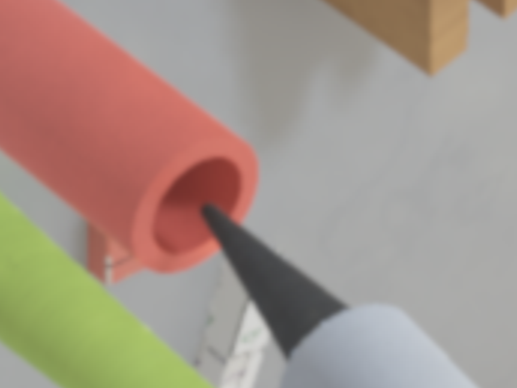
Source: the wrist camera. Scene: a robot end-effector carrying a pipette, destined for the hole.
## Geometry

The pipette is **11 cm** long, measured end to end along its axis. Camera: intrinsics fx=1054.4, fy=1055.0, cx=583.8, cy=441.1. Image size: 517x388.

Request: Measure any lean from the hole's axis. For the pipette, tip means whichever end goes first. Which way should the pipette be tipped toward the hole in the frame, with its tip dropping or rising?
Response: dropping
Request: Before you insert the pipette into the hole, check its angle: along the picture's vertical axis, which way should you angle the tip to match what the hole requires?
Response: Down
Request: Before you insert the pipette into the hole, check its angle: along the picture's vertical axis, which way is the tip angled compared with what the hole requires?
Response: Up
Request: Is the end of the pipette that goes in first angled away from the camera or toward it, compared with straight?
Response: away
